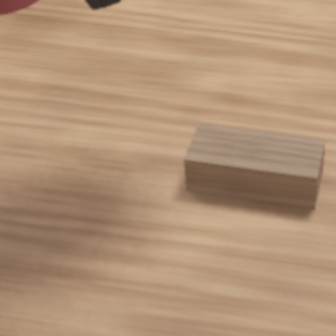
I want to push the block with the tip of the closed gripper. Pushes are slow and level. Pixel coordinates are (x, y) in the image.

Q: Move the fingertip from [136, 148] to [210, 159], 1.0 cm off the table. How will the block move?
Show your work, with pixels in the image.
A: In the image, it goes mostly right.
The center of mass is at [255, 165].
The push's line passes through the center of mass.
Pushing right, through the center of mass, slides it with almost no turn.
Answer: It slides along with almost no turn.
